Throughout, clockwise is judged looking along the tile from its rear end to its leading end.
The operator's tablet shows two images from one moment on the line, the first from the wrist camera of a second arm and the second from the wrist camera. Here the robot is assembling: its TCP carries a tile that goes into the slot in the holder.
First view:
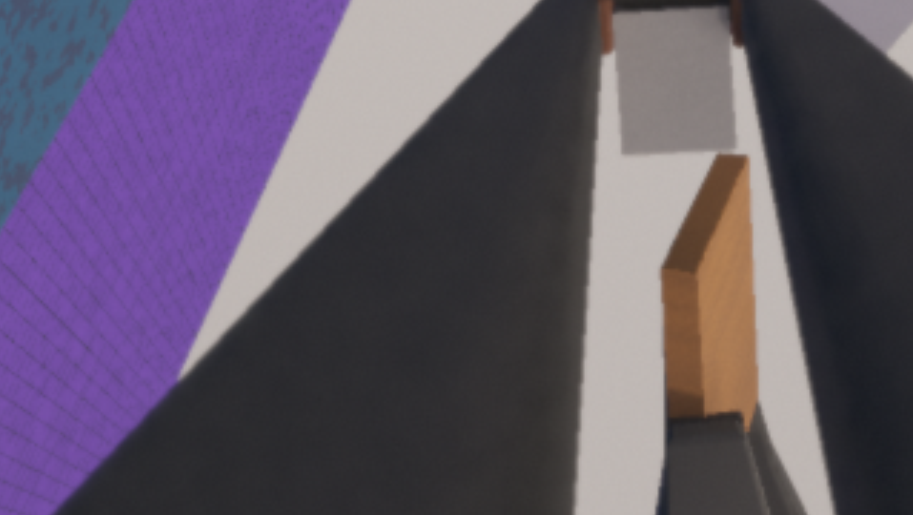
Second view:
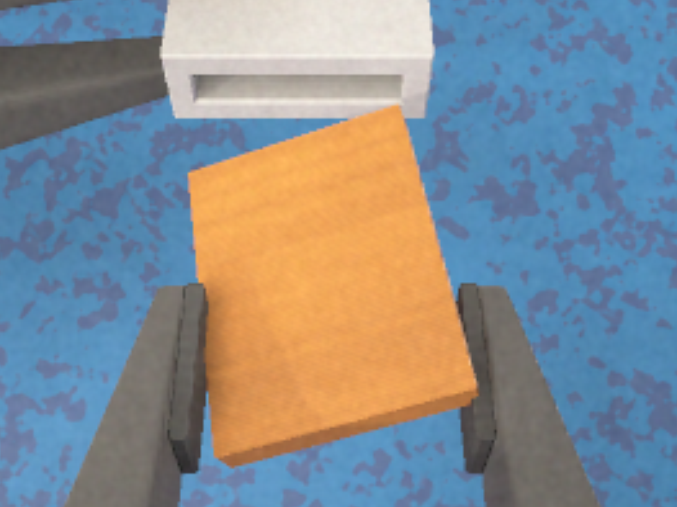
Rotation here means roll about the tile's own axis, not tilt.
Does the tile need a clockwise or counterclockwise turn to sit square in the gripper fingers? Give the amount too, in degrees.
Clockwise, 17°
